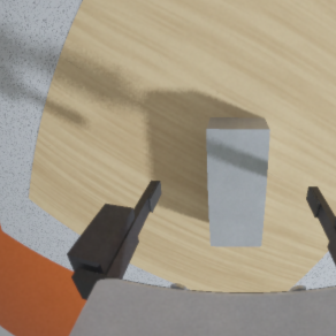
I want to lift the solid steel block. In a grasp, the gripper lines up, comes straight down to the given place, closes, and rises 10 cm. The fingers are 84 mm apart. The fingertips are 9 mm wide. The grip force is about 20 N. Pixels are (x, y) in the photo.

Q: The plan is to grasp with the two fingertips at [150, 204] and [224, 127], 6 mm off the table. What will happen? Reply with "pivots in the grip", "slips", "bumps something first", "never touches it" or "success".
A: bumps something first
